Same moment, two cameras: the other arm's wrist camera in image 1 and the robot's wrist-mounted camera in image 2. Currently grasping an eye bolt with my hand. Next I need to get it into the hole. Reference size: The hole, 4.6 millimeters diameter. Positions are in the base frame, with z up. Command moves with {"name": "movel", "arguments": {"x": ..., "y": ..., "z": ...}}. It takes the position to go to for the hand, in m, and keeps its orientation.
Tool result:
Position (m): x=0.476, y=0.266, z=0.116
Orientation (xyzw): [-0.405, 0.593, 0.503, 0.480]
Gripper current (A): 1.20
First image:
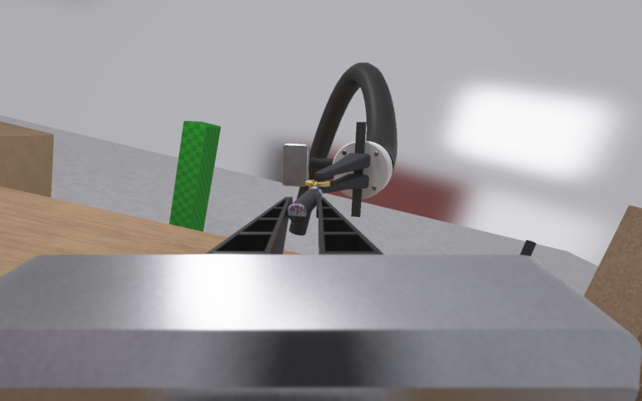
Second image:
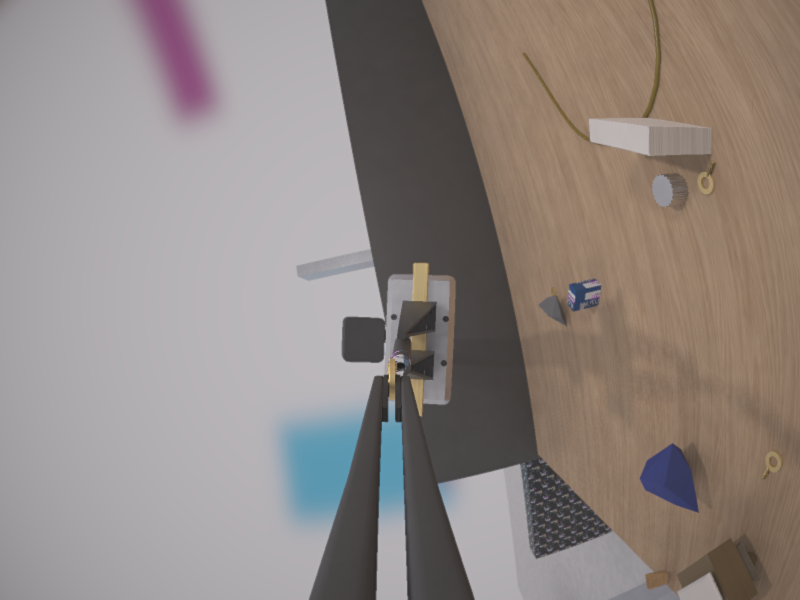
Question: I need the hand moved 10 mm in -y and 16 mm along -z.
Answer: {"name": "movel", "arguments": {"x": 0.476, "y": 0.256, "z": 0.100}}
